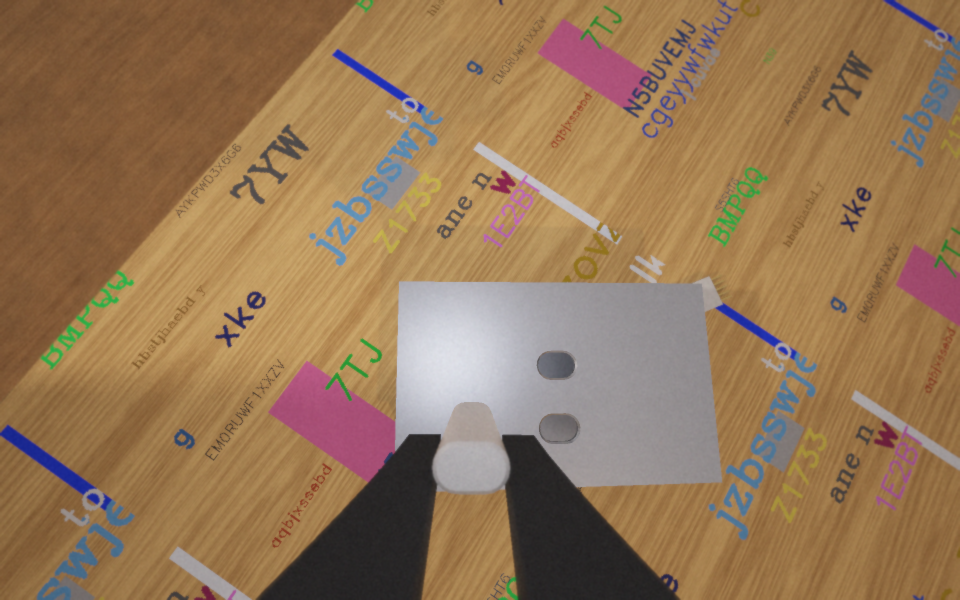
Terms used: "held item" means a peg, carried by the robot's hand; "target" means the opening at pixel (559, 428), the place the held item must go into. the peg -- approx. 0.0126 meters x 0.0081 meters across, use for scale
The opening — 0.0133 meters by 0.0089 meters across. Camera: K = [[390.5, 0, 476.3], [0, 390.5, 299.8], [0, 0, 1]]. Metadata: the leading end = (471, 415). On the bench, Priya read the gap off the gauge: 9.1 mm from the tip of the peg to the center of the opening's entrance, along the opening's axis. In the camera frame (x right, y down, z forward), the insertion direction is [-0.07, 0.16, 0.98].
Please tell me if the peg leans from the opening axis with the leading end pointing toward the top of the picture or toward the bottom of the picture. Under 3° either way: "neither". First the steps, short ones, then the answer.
Leading end at (471, 415)
50 mm back along its center line: (471, 451)
If it were straight, that would be at (487, 448)
The difference has a component of 2.3 px toward the bottom of the picture
At about 5.49 px/mm, that's 2.3 / 5.49 = 0.4 mm
Its back end leans asin(0.4 / 50) = 0° that way
=> neither
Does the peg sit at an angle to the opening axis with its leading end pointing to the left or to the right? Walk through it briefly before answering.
Leading end at (471, 415)
50 mm back along its center line: (471, 451)
If it were straight, that would be at (487, 448)
The difference has a component of 15.9 px to the left
At about 5.22 px/mm, that's 15.9 / 5.22 = 3.0 mm
Its back end leans asin(3.0 / 50) = 3° that way, so its leading end points to the right
=> right
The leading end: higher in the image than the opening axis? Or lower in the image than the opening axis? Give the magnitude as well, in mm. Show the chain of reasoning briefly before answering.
Leading end at (471, 415), opening at (559, 428)
Gap along the axis ≈ 9.1 mm
Pushed straight in, it lands at (470, 411)
Its miss has a component of 17.9 px toward the top of the picture
Scale that way ≈ 3.03 px/mm
Offset = 17.9 / 3.03 = 5.9 mm
=> higher, 5.9 mm
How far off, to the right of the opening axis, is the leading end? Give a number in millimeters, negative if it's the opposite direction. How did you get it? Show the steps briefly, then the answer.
Leading end at (471, 415), opening at (559, 428)
Gap along the axis ≈ 9.1 mm
Pushed straight in, it lands at (470, 411)
Its miss has a component of 89.2 px to the left
Scale that way ≈ 2.9 px/mm
Offset = 89.2 / 2.9 = 30.8 mm
=> -30.8
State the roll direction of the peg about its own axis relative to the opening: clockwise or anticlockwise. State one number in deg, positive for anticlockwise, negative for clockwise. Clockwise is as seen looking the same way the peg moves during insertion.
-1
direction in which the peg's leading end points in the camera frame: [-0.01, 0.15, 0.99]
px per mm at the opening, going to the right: 2.9
